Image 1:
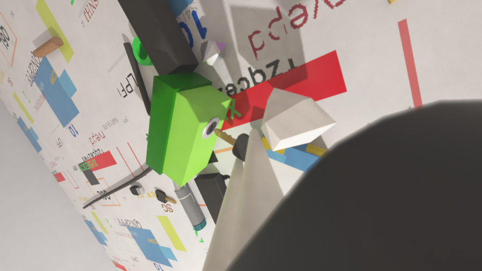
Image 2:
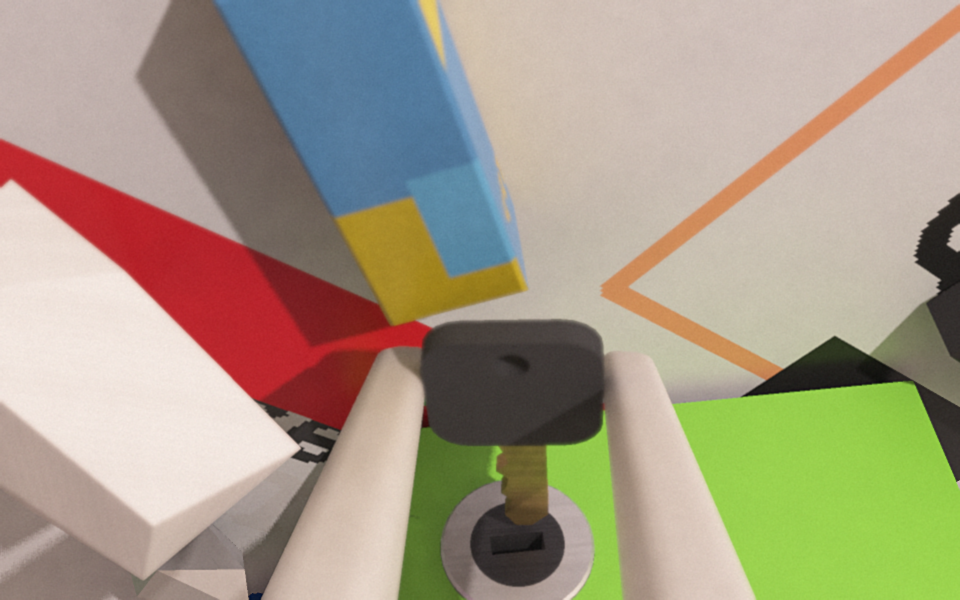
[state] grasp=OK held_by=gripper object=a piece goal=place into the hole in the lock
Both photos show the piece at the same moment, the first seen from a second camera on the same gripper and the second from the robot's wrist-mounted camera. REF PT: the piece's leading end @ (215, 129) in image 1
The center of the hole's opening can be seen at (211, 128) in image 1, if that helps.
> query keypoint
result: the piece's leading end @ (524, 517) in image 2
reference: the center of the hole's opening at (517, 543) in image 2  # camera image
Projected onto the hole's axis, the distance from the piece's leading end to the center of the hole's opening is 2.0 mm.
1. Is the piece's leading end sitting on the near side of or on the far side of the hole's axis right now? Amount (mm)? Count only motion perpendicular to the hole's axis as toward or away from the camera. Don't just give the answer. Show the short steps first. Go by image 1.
Image 1: tip at (215, 129), hole at (211, 128)
Image 2: tip at (524, 517), hole at (517, 543)
Let g be the gap along the axis, d the offset away from image 1's camera, and s the offset downward in image 1
s ≈ -0.6 mm
In image 1 it looks 2.9 mm out along the axis: 0.93 g + 0.37 d = 2.9
In image 2 it looks 3.3 mm out along the axis: 0.47 g + 0.78 d - 0.42 s = 3.3
Solving: g = 2.1 mm, d = 2.7 mm
Answer: 2.7 mm to the far side
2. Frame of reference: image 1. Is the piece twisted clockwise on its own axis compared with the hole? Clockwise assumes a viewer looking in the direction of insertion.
yes
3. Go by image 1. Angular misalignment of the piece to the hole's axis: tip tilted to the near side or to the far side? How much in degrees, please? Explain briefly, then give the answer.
If it were straight, the piece would be seen about 70° from end-on
It's seen about 68° from end-on
Its rear end leans 70 - 68 = 2° to the near side, so its tip points to the far side
Answer: 2° to the far side
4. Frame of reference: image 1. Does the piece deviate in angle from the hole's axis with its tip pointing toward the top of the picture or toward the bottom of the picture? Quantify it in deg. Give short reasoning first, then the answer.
Tip at (215, 129)
30 mm back along its center line: (246, 148)
If it were straight, that would be at (245, 150)
The difference has a component of 1.8 px toward the top of the picture
At about 1.31 px/mm, that's 1.8 / 1.31 = 1.4 mm
Its rear end leans asin(1.4 / 30) = 3° that way, so its tip points toward the bottom of the picture
Answer: 3° down
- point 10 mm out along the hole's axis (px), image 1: (221, 135)
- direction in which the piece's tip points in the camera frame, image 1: [-0.83, -0.49, 0.24]
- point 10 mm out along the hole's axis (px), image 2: (518, 504)
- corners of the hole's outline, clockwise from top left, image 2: (489, 537), (542, 531), (545, 549), (492, 555)
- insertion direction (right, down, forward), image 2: [0.01, 0.64, 0.77]
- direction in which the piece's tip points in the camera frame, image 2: [0.07, 0.63, 0.77]
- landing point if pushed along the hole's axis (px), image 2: (524, 525)
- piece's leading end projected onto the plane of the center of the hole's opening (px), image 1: (213, 128)
